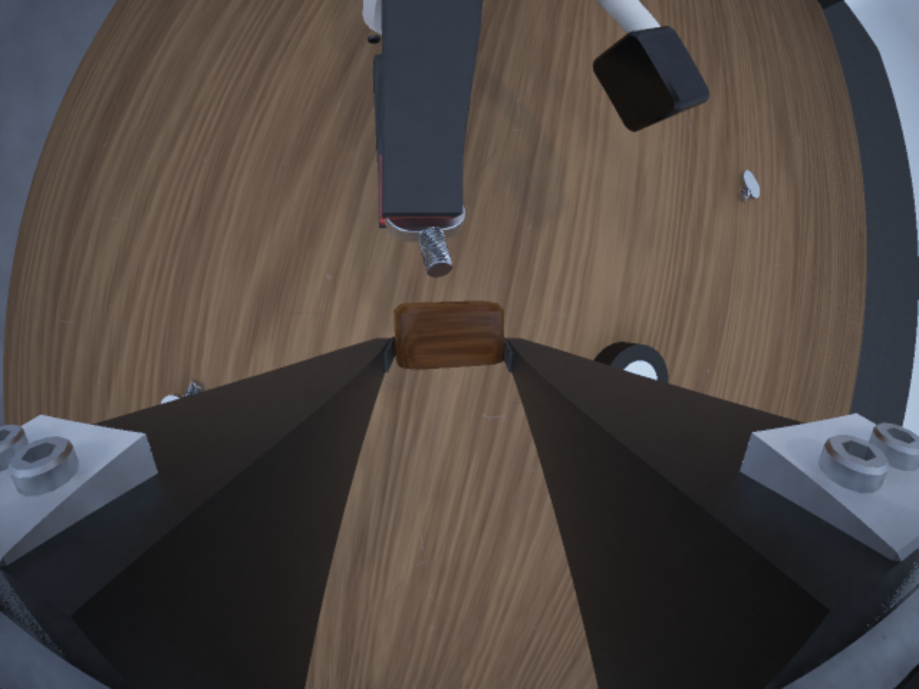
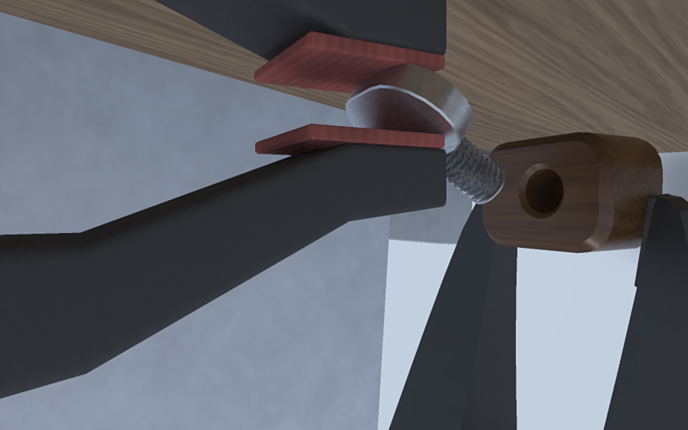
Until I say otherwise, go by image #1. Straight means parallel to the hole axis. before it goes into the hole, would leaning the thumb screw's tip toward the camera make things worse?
yes

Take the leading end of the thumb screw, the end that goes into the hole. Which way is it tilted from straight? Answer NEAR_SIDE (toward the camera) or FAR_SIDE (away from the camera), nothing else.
NEAR_SIDE

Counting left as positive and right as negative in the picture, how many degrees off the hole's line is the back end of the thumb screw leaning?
12°

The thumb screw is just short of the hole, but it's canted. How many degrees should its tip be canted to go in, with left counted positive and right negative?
+12°

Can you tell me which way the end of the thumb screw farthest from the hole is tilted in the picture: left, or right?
Left

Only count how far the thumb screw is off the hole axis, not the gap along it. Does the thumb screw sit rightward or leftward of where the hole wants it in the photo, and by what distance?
Leftward, 3.5 mm

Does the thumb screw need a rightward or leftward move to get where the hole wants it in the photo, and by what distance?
Rightward, 3.5 mm

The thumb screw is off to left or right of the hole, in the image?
Left
